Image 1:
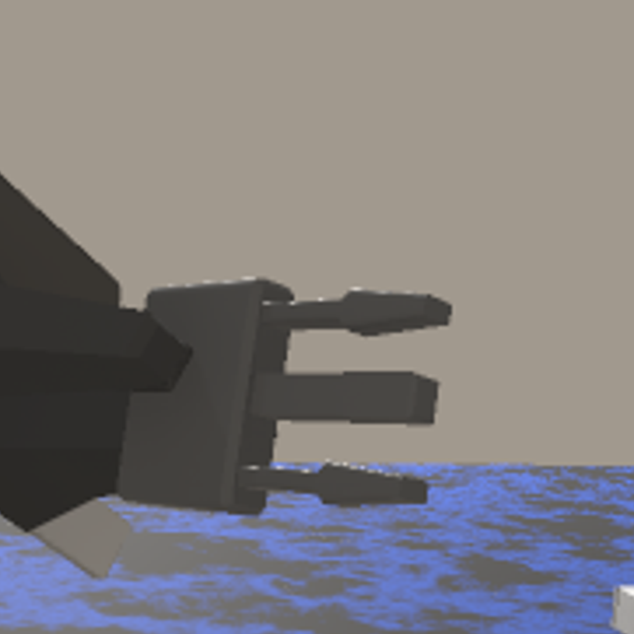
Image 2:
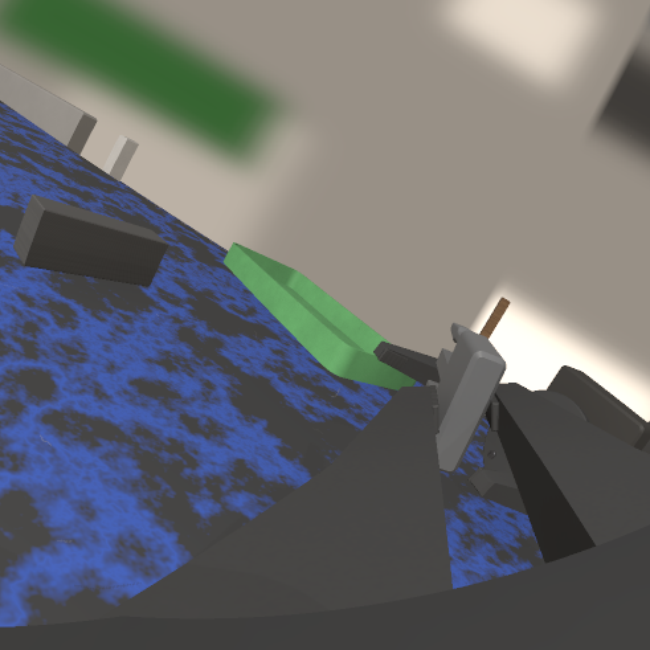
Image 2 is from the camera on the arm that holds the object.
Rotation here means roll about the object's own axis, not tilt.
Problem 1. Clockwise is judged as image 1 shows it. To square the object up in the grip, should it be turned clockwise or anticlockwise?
clockwise
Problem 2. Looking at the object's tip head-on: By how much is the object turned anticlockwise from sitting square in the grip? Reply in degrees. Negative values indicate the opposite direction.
24
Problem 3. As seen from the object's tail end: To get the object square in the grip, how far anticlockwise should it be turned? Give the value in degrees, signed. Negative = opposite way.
24
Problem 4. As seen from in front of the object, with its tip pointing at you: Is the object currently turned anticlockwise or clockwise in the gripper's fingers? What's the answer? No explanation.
anticlockwise
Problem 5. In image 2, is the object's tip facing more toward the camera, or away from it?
away
